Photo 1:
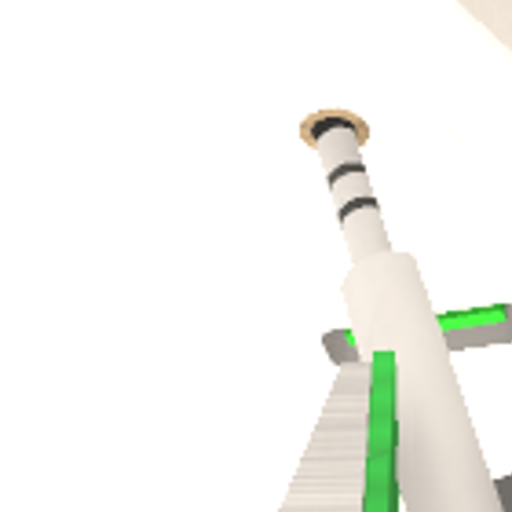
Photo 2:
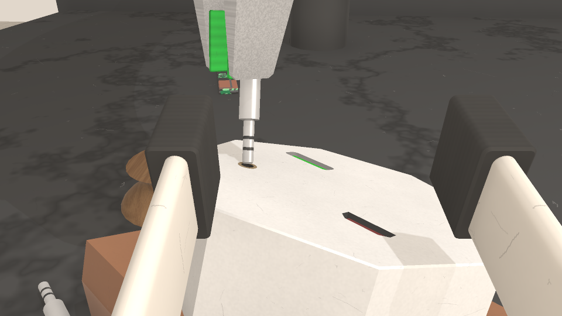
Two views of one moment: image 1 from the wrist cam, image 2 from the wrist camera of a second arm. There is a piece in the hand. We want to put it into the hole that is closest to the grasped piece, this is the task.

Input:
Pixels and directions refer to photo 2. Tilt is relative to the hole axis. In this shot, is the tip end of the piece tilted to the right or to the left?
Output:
It's tilted to the right.
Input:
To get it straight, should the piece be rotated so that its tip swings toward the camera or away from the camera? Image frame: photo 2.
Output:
Away from the camera
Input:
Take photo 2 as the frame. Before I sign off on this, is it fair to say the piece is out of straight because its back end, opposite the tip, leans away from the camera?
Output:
Yes
